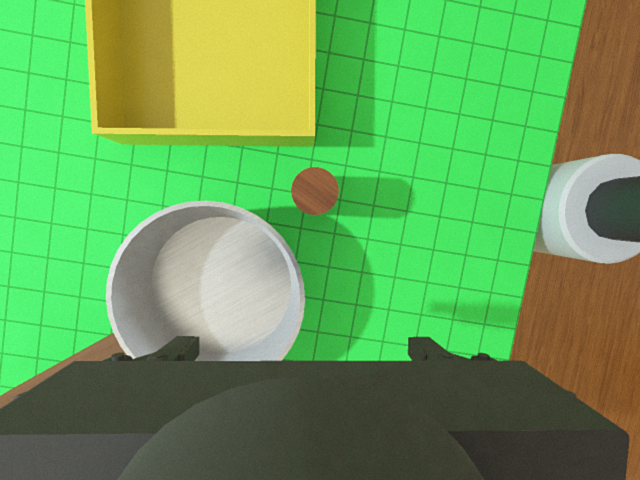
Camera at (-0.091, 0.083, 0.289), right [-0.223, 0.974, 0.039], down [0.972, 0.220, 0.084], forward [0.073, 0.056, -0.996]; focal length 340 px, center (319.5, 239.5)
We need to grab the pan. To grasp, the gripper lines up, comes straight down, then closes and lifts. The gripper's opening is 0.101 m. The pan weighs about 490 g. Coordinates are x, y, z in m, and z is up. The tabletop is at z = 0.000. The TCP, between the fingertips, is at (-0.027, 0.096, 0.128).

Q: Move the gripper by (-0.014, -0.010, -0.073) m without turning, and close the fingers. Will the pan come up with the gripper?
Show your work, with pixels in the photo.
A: Open fingertips: (223, 281) and (368, 282)
Their height above the table: 0.055 m
Way in: clear.
Between the pads: nothing. They close 0.007 m short of it.
Answer: No.
